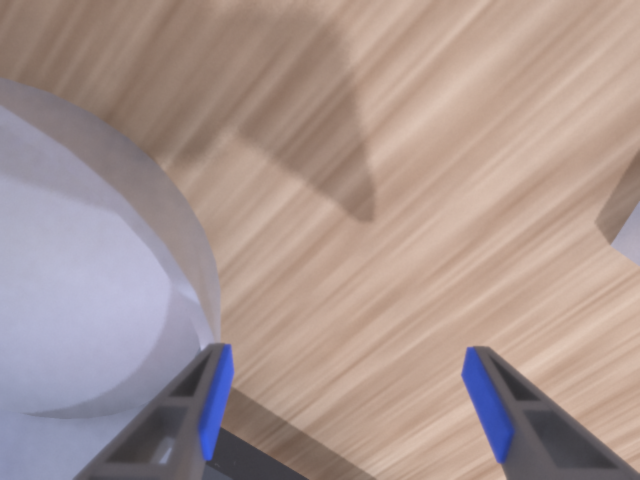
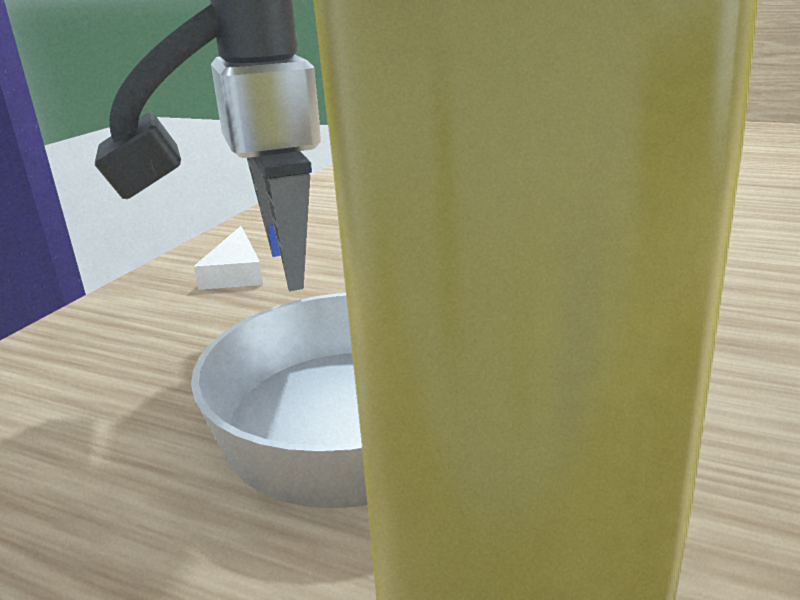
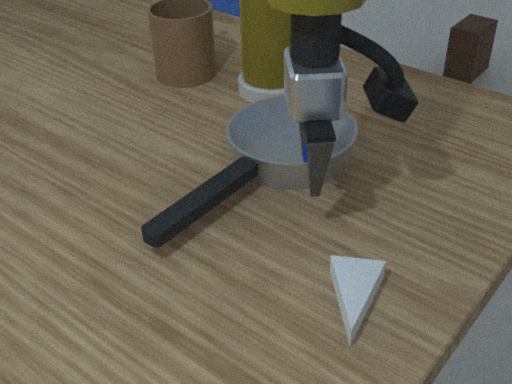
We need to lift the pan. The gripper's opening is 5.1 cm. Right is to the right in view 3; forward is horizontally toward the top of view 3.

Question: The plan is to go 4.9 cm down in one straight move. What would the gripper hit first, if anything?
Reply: The pan
